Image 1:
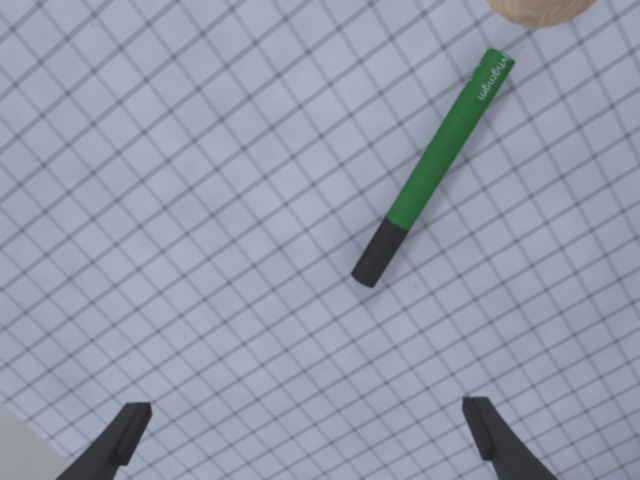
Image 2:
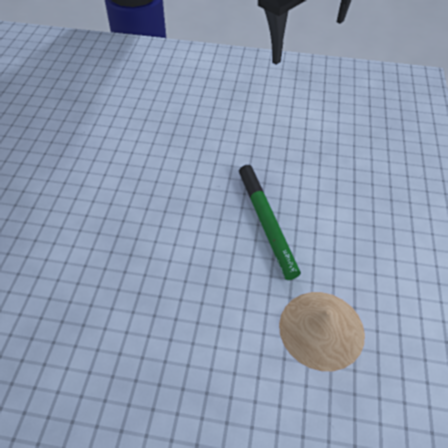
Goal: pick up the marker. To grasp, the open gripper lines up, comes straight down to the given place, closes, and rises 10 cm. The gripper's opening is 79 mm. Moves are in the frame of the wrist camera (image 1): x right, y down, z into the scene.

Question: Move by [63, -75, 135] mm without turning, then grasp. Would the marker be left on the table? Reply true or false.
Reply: true
